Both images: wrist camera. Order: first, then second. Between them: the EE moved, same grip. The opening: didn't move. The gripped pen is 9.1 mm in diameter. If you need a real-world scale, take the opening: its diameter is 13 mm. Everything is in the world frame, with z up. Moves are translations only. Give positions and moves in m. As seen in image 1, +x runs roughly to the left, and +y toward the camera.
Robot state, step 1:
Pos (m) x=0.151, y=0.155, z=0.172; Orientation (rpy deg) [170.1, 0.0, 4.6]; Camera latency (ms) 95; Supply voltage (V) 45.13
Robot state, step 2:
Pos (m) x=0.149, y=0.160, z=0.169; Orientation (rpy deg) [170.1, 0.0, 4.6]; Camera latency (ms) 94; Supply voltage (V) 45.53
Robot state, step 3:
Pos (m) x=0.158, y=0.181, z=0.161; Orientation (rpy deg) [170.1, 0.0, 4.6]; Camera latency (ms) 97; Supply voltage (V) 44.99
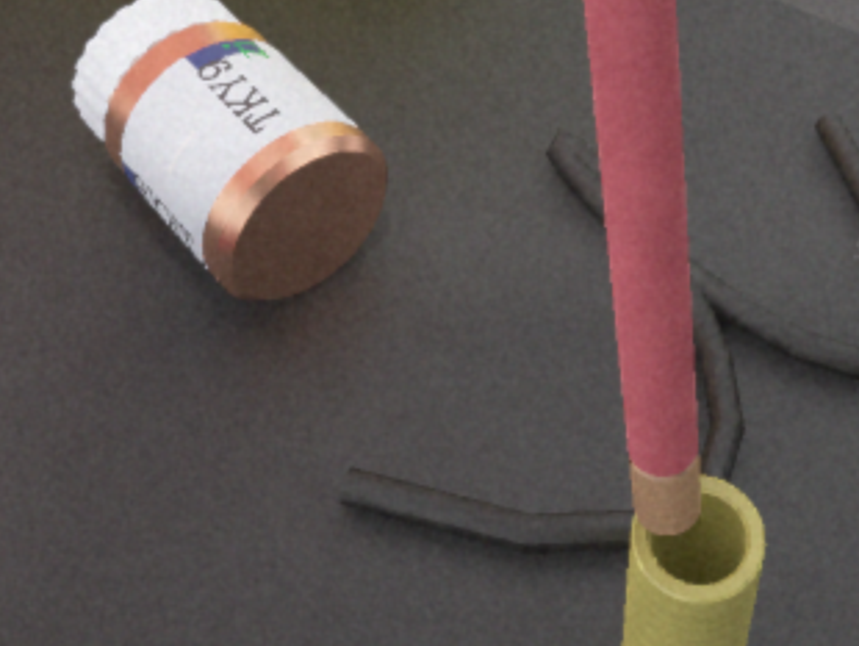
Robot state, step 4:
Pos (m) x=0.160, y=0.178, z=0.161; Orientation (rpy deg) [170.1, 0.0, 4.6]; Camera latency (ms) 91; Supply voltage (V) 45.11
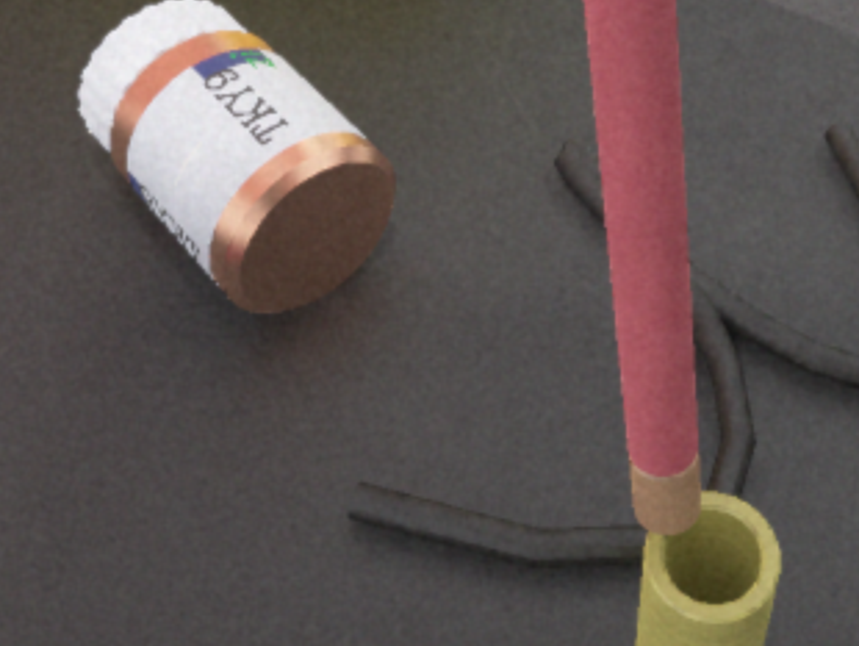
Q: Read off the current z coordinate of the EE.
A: 0.161 m
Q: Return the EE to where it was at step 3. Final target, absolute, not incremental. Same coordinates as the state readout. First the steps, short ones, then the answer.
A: Now at x=0.160, y=0.178, z=0.161
Move by x=-0.002, y=0.003, z=0.000
x: 0.160 - 0.002 = 0.158
y: 0.178 + 0.003 = 0.181
z: 0.161 + 0.000 = 0.161
Final answer: x=0.158, y=0.181, z=0.161
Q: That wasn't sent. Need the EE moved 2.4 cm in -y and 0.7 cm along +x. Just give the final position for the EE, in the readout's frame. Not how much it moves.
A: x=0.167, y=0.154, z=0.161
